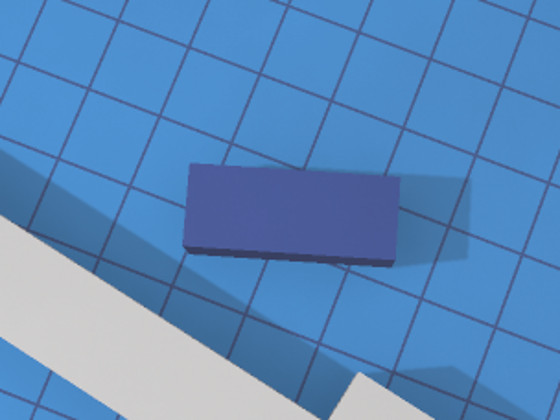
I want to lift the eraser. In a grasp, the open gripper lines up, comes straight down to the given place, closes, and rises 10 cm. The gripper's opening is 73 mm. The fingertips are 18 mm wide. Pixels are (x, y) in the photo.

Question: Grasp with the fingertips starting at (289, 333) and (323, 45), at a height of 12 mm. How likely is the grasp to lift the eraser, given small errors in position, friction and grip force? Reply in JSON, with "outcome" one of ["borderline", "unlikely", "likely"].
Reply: {"outcome": "borderline"}
